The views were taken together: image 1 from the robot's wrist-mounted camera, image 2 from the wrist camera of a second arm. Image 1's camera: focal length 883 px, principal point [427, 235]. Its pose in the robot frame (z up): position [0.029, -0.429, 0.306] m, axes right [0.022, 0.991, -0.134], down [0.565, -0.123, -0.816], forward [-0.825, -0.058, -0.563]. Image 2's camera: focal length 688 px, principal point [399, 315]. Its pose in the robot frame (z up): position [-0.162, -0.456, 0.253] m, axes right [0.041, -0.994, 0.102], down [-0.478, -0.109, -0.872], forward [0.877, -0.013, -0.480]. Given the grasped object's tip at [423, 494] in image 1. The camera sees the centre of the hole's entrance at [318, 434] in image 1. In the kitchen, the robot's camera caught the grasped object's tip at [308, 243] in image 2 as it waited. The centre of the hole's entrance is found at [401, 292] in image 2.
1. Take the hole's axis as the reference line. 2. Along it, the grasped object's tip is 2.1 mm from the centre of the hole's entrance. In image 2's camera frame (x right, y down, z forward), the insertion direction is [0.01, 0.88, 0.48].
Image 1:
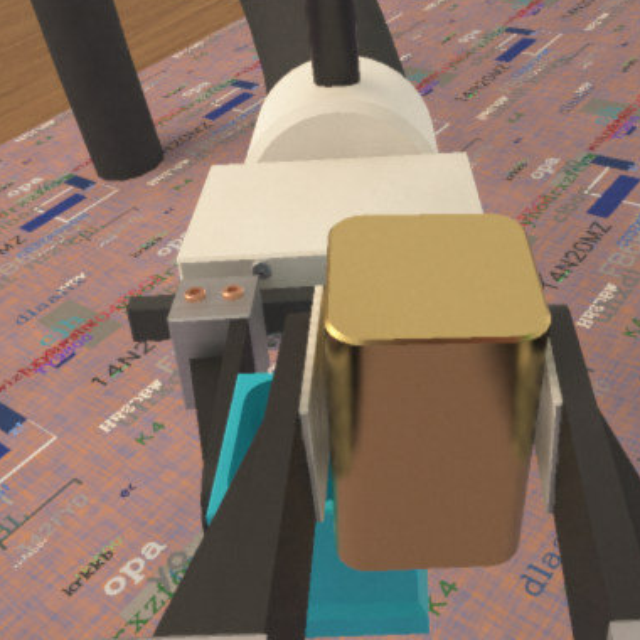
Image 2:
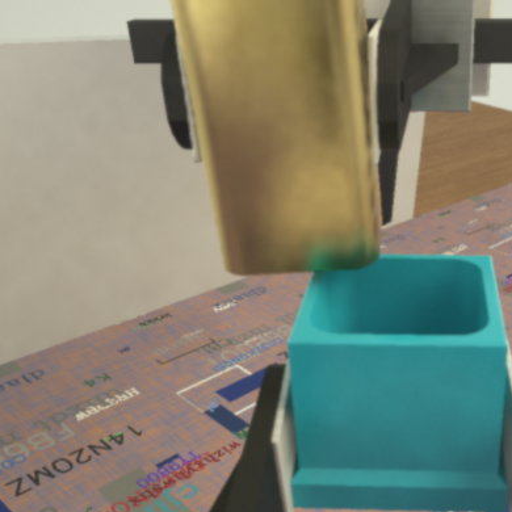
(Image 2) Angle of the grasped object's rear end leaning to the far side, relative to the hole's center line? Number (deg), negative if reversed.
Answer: 0

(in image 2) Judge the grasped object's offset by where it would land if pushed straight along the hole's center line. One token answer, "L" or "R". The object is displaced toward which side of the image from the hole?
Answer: L

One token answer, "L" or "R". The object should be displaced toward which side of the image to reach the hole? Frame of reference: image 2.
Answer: R

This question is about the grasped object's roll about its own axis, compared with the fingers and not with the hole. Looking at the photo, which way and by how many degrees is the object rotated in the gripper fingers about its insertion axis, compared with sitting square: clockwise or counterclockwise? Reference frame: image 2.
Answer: counterclockwise, 3°

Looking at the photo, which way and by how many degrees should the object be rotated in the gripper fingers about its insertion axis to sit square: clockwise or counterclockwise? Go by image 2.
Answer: clockwise, 3°

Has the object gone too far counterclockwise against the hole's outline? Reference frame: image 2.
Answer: Yes

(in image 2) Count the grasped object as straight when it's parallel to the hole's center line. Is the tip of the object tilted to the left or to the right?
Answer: The tip is tilted to the right.

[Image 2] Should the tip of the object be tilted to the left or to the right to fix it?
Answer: The tip should be tilted to the left.

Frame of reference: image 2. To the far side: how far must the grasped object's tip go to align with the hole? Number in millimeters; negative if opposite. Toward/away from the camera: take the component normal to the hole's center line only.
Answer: -15.8

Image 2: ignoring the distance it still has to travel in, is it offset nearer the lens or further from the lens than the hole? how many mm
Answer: further from the lens, 15.8 mm

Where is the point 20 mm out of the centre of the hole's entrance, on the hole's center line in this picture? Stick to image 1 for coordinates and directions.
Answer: [304, 337]

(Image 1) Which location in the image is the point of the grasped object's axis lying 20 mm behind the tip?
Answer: [427, 391]

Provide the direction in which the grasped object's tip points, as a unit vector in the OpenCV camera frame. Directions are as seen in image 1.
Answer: [-0.03, 0.83, 0.56]

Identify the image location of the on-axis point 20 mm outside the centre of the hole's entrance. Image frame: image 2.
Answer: [400, 163]

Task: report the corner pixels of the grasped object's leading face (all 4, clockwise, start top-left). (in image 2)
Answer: [250, 222], [380, 214], [376, 268], [222, 277]

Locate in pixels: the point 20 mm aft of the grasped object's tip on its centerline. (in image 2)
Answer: [291, 124]

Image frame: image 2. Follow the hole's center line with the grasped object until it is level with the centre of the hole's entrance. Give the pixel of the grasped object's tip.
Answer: [308, 254]

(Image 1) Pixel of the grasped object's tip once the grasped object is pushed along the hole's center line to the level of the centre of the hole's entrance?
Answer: [424, 503]
